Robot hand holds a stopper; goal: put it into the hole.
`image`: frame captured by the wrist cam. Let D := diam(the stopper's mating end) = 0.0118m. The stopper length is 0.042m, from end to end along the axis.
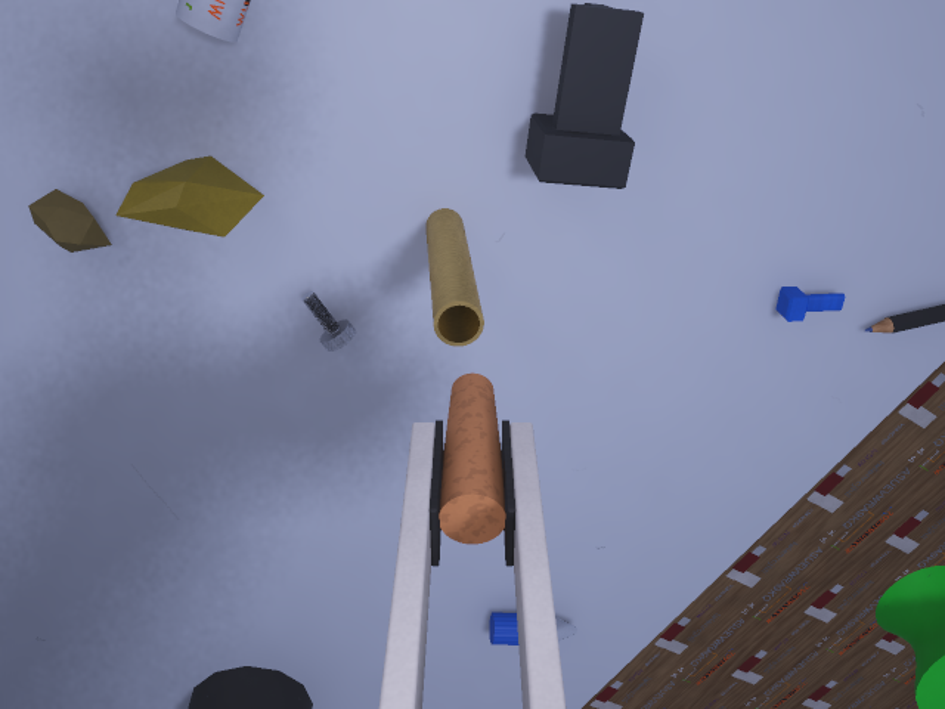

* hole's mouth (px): x=458, y=324
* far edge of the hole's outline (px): x=461, y=342

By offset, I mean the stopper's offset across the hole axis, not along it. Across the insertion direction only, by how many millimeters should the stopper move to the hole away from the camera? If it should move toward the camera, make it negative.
+6 mm

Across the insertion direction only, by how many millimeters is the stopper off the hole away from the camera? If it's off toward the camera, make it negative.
-6 mm
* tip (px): x=472, y=391
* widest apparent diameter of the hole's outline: 42 px
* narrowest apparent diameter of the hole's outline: 37 px
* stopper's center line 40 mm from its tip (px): x=472, y=510
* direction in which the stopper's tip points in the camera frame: [0.00, -0.52, 0.86]

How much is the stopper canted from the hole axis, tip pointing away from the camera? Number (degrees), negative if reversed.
-1
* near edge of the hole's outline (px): x=456, y=305
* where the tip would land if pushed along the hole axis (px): x=459, y=306
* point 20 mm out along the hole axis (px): x=463, y=358
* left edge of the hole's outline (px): x=438, y=327

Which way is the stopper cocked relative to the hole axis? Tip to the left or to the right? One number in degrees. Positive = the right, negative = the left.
5

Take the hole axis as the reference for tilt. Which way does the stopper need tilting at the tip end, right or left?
Left
